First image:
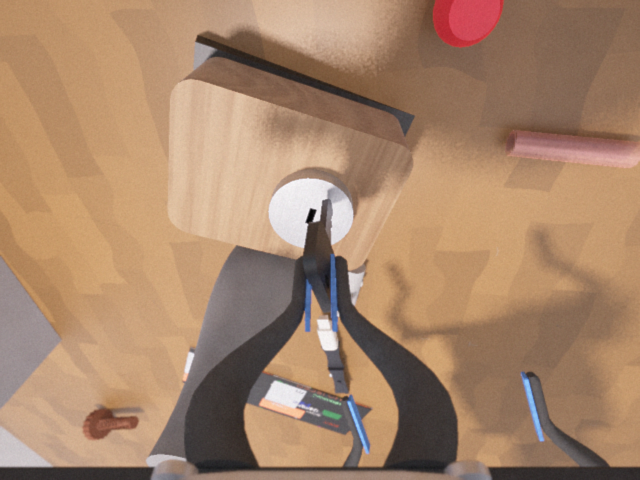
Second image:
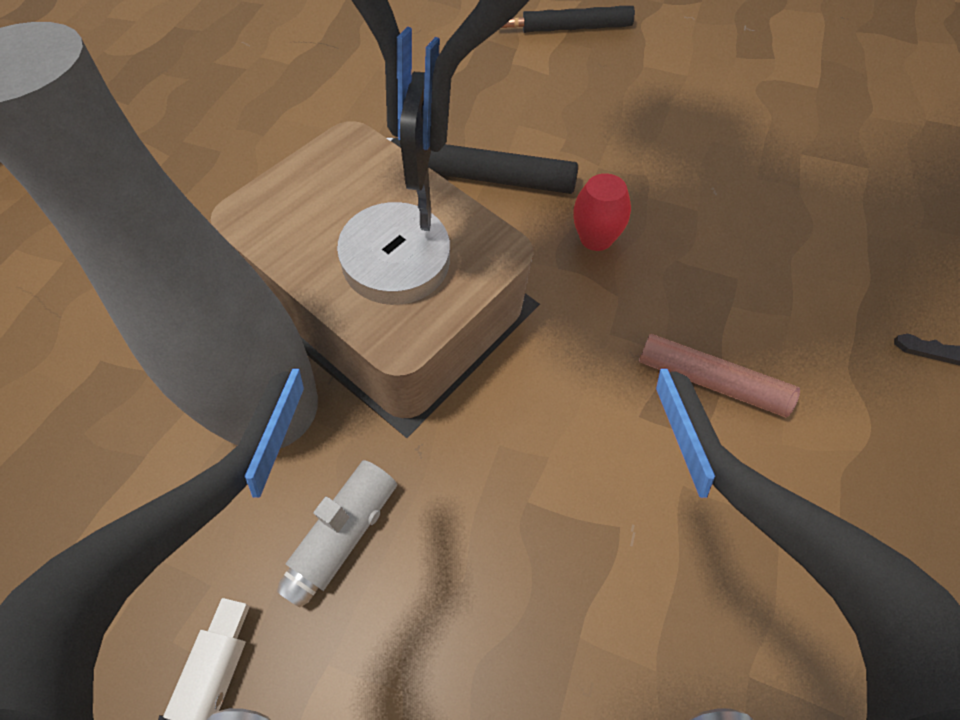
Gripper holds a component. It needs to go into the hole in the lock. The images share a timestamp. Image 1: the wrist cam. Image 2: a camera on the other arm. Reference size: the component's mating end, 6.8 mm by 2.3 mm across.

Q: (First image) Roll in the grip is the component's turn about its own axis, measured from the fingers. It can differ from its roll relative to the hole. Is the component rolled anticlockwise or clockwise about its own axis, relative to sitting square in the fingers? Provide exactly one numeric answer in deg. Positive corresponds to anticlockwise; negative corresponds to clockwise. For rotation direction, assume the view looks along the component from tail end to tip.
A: 17
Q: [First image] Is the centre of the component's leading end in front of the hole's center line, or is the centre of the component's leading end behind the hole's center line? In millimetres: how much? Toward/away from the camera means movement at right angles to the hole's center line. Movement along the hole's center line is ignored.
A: 8 mm in front
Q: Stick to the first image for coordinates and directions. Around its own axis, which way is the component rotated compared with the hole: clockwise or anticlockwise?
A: Anticlockwise
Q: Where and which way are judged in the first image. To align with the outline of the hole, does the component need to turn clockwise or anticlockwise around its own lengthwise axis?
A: Clockwise
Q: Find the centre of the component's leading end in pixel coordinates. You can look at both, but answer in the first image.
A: (328, 202)
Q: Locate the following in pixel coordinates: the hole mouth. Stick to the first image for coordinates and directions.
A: (310, 216)
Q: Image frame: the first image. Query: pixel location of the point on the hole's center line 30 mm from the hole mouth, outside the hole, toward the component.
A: (305, 272)
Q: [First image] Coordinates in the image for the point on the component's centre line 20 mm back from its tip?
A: (325, 237)
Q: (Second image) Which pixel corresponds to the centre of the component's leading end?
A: (426, 228)
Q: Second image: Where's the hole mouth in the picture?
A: (394, 244)
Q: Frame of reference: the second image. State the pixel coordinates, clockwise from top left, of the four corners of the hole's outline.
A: (381, 249), (399, 234), (406, 239), (388, 255)
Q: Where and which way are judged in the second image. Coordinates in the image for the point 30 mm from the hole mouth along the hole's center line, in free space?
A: (383, 164)
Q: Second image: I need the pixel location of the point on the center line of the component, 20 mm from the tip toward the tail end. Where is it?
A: (421, 175)
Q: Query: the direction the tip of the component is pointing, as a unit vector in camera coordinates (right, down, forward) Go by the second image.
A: [-0.02, 0.47, 0.88]
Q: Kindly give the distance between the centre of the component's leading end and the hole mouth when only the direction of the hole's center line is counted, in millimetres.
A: 2
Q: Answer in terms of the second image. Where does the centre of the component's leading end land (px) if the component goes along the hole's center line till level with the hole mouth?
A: (426, 233)
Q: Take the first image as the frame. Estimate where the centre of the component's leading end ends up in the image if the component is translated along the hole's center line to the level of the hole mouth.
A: (328, 199)
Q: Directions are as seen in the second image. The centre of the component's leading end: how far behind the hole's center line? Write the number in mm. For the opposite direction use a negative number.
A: 3
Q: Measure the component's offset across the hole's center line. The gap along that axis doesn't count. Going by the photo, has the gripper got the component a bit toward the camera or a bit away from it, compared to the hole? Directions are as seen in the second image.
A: A bit away from the camera, 3 mm.
